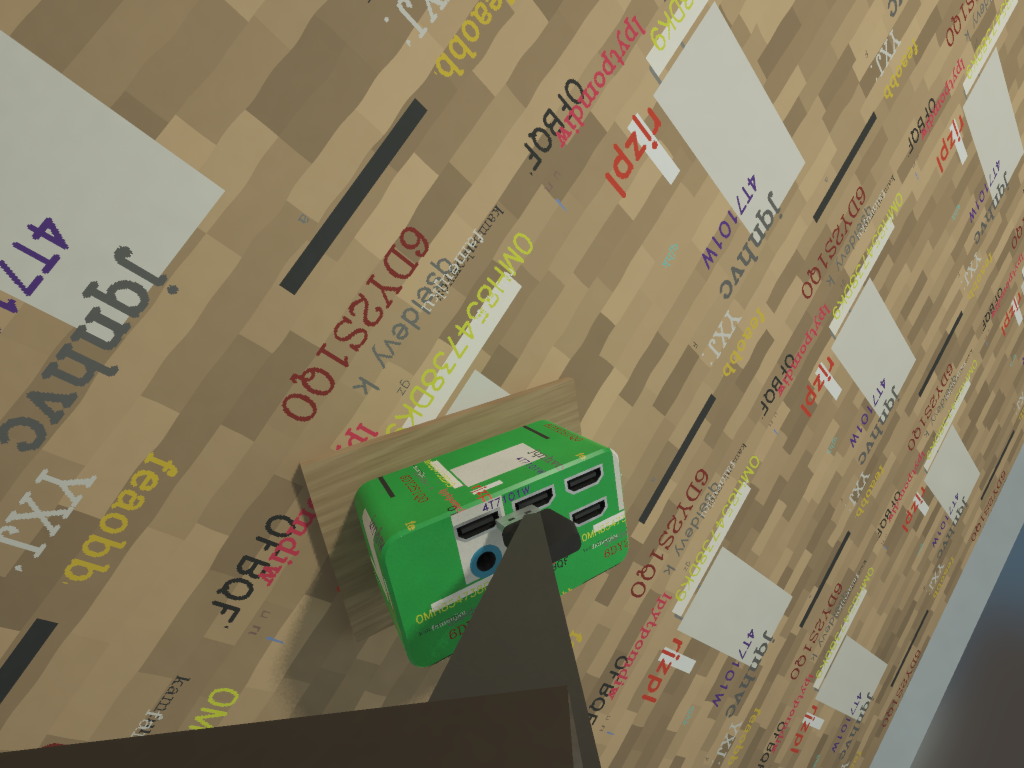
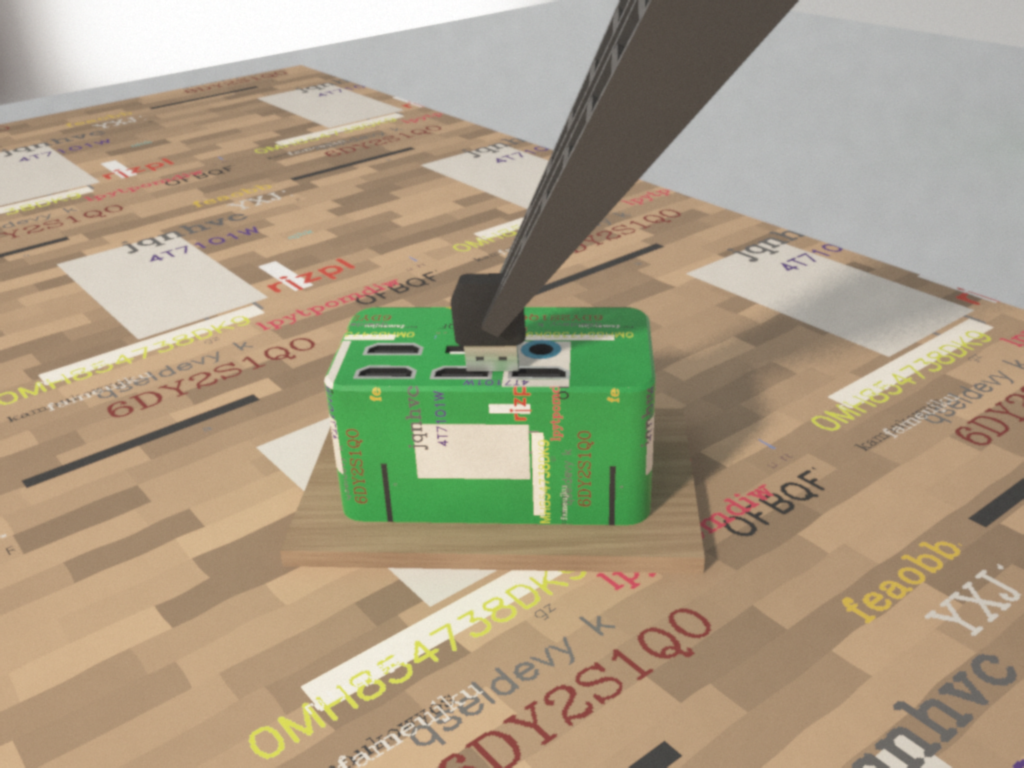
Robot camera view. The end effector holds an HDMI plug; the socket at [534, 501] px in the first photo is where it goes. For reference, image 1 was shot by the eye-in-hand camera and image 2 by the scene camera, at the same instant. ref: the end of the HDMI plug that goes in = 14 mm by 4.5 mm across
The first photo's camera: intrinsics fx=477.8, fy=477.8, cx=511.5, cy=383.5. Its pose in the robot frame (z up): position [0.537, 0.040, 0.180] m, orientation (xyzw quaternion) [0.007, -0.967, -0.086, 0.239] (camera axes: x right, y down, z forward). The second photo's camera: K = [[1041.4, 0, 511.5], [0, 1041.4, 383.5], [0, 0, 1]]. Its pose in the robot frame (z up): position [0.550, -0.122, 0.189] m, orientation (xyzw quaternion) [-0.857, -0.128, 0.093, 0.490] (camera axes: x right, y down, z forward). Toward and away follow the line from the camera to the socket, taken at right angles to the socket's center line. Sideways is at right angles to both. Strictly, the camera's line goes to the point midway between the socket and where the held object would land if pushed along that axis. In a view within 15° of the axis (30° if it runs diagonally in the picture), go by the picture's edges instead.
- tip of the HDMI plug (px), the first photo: [514, 517]
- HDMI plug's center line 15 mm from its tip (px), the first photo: [538, 533]
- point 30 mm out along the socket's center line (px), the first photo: [588, 542]
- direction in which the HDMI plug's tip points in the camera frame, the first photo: [-0.47, -0.07, 0.88]
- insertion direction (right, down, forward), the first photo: [-0.46, -0.17, 0.87]
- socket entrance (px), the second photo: [462, 372]
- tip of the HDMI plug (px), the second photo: [493, 366]
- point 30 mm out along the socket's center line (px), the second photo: [455, 270]
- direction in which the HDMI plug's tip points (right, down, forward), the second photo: [0.07, 0.81, 0.58]
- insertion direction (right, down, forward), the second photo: [0.03, 0.86, 0.50]
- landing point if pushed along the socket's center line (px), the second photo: [493, 368]
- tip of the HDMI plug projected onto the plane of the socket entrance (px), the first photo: [514, 517]
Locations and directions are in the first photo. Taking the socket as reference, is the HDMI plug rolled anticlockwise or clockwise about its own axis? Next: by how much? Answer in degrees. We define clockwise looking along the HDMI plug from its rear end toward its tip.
2° clockwise
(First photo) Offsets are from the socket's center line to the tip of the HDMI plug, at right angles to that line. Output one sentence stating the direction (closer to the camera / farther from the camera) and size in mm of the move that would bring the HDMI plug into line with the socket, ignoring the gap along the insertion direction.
Move it 2.9 mm farther from the camera.
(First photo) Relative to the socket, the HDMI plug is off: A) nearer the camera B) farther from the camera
A
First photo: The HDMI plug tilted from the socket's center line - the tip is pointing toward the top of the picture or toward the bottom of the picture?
down
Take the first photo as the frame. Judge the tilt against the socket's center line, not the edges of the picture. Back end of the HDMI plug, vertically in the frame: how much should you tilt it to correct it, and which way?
4°, down
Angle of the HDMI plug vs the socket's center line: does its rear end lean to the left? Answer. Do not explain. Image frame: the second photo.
yes
